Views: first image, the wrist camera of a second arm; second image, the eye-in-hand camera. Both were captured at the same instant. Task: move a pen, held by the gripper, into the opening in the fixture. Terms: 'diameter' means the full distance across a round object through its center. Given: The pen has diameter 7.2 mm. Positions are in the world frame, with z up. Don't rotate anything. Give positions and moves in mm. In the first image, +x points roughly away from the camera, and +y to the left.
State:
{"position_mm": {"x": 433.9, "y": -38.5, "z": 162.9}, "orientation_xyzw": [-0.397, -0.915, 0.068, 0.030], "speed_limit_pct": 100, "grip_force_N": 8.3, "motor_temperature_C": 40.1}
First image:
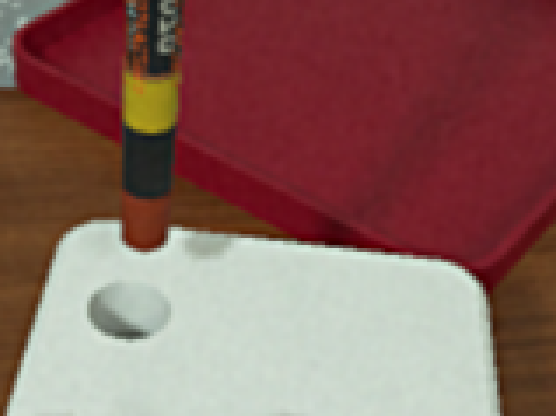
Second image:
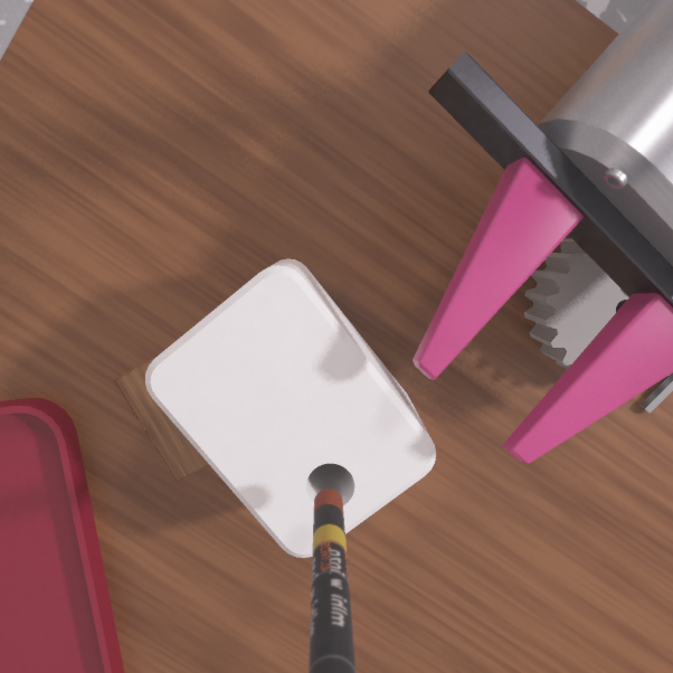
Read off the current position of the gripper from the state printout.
{"x": 433.9, "y": -38.5, "z": 162.9}
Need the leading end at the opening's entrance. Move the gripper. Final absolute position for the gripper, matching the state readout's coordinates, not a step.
{"x": 434.9, "y": -36.6, "z": 147.7}
